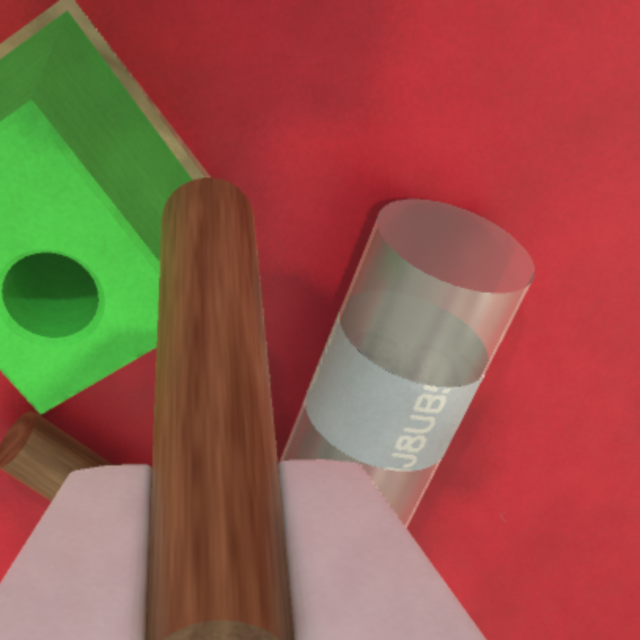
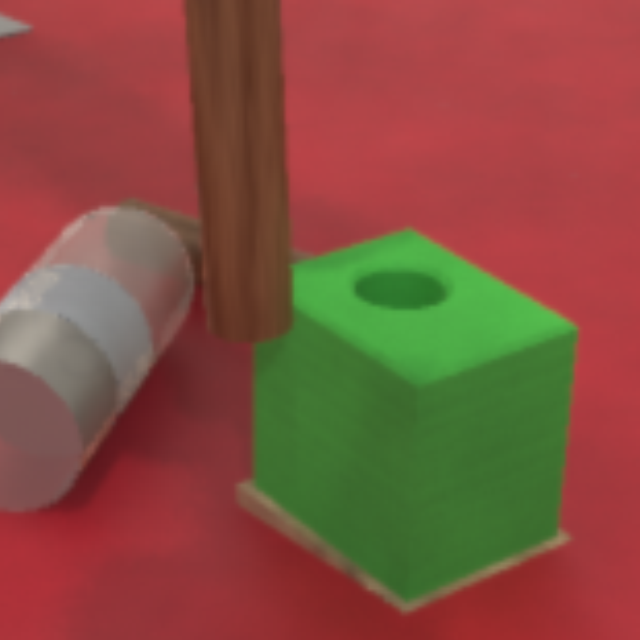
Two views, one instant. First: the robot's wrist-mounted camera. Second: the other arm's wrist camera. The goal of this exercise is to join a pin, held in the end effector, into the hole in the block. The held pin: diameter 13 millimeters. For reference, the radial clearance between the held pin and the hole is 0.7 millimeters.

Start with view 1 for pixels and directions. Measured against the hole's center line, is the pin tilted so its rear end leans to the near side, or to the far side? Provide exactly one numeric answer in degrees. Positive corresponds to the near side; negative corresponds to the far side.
0.7

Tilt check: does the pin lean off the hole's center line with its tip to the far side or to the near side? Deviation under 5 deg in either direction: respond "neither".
neither
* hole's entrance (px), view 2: (400, 284)

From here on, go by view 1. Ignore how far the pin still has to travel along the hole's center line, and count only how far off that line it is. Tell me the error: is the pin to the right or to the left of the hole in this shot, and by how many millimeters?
To the right, 20.3 millimeters

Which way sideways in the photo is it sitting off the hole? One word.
right
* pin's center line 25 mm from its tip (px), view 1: (210, 310)
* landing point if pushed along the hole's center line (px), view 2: (250, 324)
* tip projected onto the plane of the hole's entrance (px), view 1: (208, 219)
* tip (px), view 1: (207, 221)
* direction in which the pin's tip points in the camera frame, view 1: [0.00, -0.59, 0.81]
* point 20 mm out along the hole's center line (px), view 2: (406, 164)
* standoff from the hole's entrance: 0.0005 m
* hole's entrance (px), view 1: (49, 299)
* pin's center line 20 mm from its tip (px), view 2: (243, 198)
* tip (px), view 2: (250, 322)

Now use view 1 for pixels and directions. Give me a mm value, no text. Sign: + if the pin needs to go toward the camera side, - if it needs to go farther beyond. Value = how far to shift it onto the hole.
-17.7

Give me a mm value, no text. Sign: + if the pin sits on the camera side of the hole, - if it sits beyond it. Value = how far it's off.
17.7
